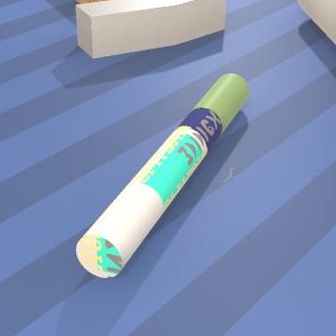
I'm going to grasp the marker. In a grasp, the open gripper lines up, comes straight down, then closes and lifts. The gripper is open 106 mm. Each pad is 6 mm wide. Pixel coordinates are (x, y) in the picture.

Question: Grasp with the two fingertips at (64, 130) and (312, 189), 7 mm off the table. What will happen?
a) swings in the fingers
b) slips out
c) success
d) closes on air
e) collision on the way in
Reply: c
